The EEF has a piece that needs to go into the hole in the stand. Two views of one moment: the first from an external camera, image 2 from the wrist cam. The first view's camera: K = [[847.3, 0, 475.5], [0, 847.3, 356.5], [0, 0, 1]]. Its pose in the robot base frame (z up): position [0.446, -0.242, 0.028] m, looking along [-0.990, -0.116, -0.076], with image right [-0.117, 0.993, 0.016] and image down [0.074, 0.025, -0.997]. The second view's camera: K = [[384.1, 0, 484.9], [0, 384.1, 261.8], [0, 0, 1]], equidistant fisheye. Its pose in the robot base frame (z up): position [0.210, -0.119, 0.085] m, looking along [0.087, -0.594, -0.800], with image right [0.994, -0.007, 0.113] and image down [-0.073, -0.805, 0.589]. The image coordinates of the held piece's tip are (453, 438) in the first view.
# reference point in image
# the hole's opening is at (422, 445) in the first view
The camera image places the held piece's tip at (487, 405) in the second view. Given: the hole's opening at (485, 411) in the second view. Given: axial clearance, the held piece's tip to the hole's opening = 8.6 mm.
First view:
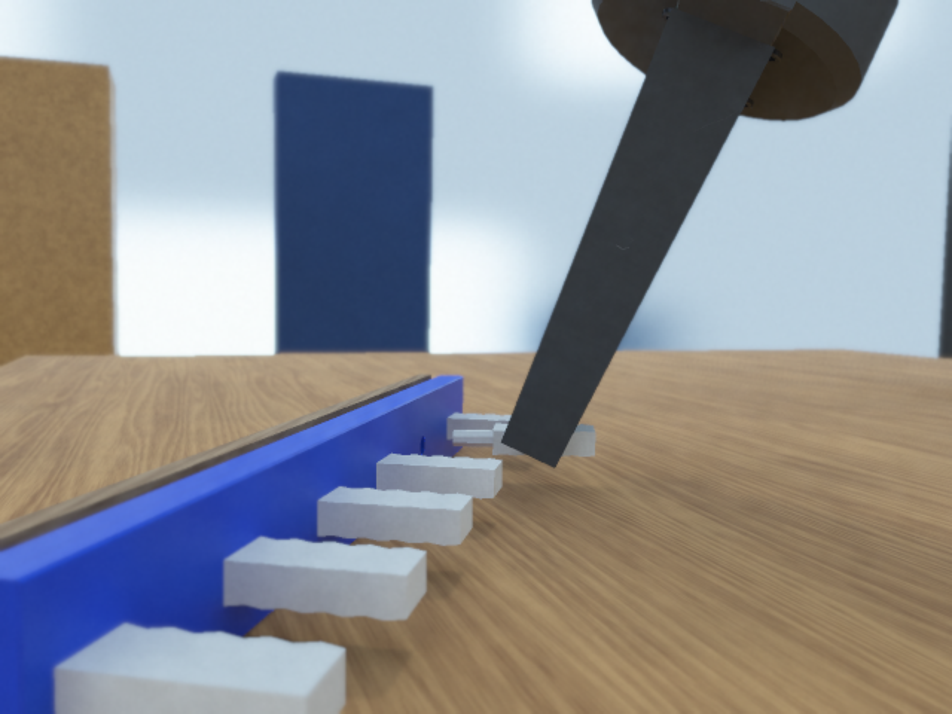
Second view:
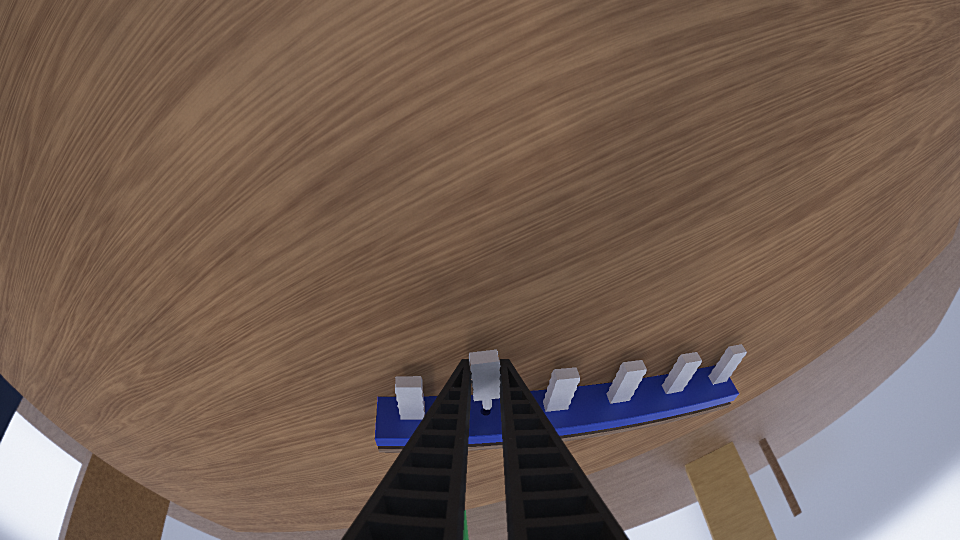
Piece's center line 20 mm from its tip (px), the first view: (527, 439)
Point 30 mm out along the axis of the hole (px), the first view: (532, 451)
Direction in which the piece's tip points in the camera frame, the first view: [-1.00, -0.01, 0.08]
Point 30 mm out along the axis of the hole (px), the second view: (490, 374)
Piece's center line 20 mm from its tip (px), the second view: (485, 382)
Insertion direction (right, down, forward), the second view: [-0.07, 0.81, 0.59]
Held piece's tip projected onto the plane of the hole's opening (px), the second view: (486, 415)
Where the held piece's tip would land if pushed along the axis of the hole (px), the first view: (422, 436)

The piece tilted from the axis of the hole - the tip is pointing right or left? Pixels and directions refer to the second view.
Right

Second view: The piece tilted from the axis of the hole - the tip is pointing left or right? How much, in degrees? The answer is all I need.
6° right

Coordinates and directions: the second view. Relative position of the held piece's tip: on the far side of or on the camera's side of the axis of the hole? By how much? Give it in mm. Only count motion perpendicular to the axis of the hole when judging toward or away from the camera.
2 mm to the camera's side

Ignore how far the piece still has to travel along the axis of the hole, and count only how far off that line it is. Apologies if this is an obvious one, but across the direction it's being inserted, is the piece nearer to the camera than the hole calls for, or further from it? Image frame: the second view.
nearer

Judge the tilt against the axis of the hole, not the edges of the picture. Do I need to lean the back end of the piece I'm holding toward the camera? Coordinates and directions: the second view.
No.

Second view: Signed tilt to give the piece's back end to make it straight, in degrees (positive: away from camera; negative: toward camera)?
+2°

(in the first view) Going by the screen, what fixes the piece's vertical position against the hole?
Bring it lower

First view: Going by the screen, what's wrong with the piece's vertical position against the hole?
It's high
